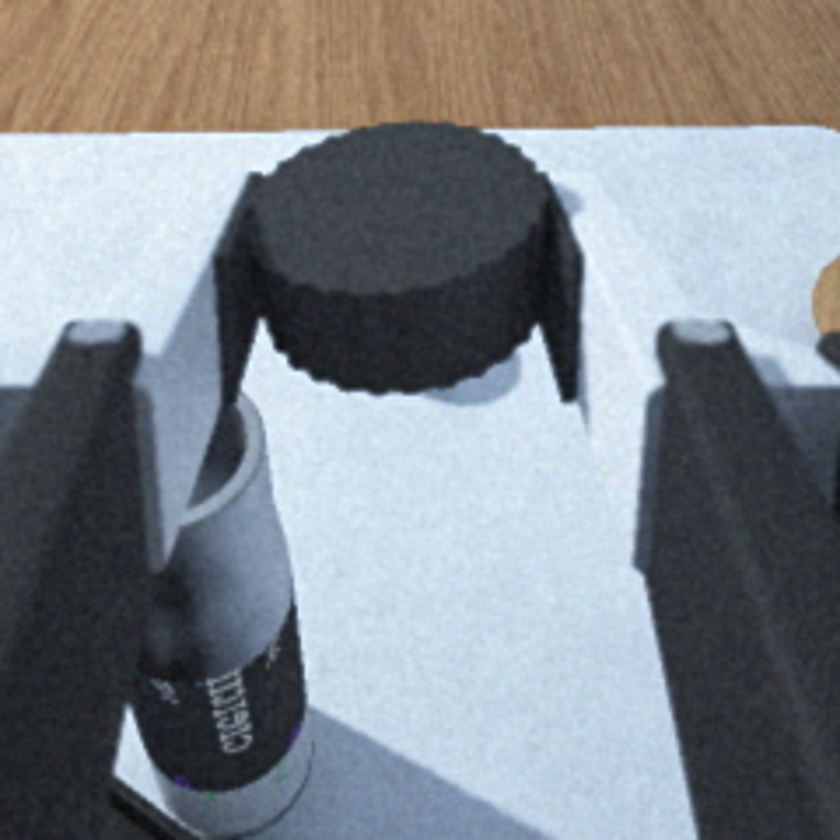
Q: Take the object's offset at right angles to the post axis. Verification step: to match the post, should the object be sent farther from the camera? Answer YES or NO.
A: YES
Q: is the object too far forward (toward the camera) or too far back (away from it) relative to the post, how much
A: too far forward, 16 mm
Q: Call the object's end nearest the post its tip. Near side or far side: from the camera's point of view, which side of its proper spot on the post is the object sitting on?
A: Near side
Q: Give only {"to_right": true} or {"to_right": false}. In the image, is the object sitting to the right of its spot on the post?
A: {"to_right": true}
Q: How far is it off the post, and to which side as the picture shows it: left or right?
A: 37 mm to the right
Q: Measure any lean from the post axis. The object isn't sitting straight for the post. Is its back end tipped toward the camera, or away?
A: Away
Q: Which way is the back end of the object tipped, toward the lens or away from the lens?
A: Away from the lens
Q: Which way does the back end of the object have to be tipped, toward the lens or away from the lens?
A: Toward the lens
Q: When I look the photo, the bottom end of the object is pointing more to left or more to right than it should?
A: right
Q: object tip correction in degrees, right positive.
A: -6
